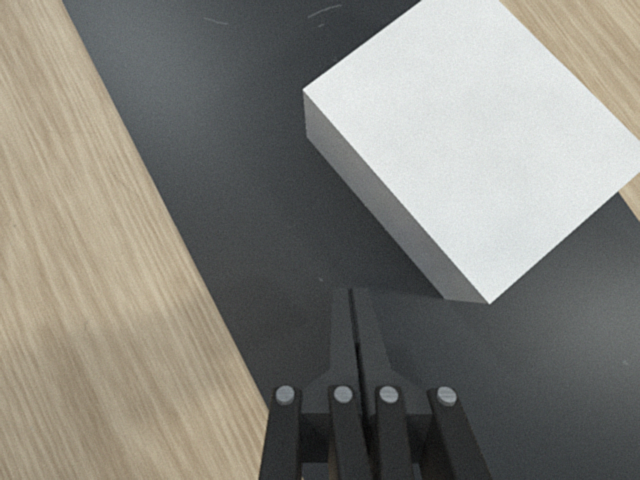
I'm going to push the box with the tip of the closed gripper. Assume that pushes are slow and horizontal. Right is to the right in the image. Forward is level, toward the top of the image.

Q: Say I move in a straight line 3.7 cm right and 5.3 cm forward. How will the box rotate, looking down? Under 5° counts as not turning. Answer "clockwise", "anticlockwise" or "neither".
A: neither

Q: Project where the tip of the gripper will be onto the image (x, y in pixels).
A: (432, 186)
